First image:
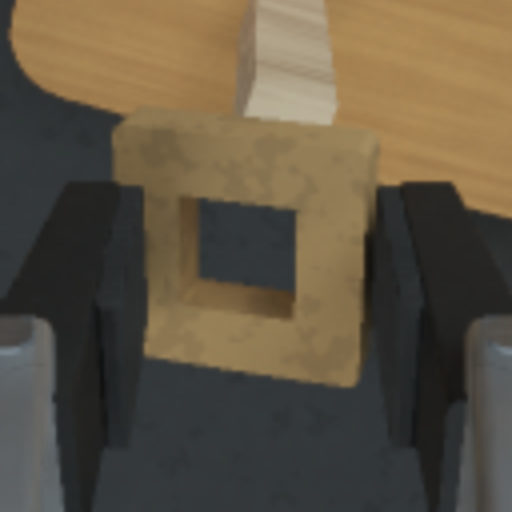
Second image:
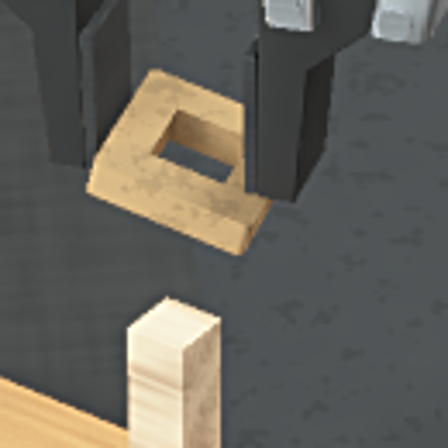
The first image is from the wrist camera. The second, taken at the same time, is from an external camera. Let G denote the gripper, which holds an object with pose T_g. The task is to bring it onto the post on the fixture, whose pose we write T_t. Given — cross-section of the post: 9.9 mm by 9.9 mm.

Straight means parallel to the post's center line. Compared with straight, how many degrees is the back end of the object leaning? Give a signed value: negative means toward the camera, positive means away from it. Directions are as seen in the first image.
-4.2°
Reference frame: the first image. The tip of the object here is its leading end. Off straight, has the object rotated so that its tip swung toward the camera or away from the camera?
Away from the camera
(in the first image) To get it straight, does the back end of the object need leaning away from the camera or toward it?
Away from the camera
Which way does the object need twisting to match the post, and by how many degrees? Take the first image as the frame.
Clockwise, 16.4°
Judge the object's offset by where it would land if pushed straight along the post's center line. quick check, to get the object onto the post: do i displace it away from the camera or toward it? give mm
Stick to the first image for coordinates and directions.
away from the camera, 1 mm
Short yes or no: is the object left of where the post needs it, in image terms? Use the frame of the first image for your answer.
Yes
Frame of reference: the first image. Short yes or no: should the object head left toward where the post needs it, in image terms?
No
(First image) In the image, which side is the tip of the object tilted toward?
Right
